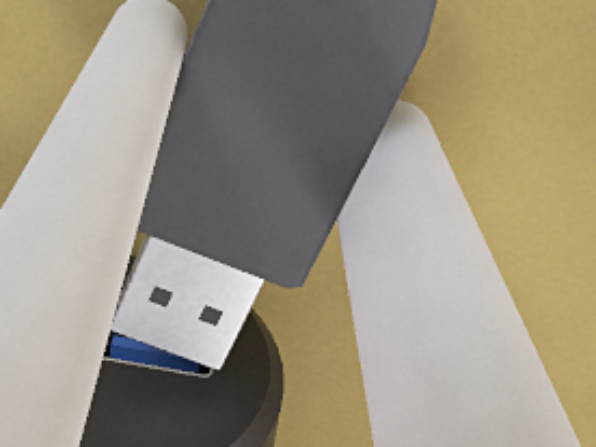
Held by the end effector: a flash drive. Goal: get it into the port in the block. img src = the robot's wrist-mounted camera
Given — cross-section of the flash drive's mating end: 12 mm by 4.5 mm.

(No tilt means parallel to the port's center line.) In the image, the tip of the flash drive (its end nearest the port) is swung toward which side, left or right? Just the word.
left
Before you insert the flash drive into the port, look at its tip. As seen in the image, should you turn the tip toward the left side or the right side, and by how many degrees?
The right side, 17.4 degrees
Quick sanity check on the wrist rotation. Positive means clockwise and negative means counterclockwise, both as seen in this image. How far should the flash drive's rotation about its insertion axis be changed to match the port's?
3.8°
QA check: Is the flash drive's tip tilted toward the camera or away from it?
The tip is tilted 11.9° toward the camera.
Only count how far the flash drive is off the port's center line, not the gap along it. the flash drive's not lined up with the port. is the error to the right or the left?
to the right
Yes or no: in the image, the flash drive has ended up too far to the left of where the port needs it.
No
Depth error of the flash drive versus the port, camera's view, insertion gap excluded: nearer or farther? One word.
nearer
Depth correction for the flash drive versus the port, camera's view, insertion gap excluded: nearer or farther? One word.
farther
